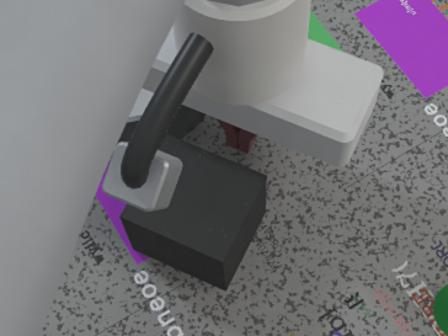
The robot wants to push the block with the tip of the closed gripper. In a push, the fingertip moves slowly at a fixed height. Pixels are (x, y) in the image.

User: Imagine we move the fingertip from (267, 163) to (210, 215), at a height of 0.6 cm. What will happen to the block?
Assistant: It slides along with almost no turn.
